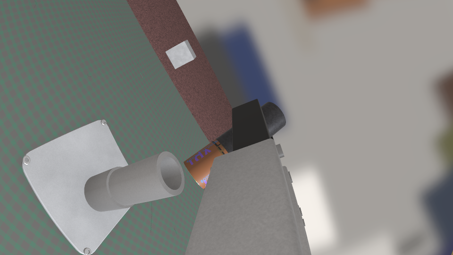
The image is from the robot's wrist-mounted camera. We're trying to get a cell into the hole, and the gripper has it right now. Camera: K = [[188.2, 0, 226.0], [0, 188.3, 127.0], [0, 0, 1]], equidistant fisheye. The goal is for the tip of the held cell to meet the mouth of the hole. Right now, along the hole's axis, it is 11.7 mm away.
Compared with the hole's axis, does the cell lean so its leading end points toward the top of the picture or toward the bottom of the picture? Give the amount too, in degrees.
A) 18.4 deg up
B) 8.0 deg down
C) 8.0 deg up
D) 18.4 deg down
D
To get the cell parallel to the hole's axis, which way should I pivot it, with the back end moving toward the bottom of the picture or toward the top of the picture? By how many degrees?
down, 18.4 deg
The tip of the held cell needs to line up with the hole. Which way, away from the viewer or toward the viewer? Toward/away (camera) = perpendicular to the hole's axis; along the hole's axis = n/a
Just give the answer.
toward
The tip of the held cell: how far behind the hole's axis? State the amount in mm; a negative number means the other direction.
4.8
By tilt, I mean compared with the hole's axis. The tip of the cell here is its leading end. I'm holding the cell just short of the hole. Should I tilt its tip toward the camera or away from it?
Away from the camera.
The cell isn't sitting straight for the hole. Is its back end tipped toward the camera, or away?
Away
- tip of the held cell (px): (193, 175)
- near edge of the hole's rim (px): (161, 175)
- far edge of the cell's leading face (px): (195, 176)
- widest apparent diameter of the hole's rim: 34 px
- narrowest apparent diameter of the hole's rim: 19 px
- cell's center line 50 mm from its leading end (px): (254, 130)
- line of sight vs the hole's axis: 55.9 deg
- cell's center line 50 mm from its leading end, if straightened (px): (270, 150)
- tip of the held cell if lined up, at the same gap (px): (186, 168)
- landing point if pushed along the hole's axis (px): (178, 179)
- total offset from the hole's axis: 7.2 mm
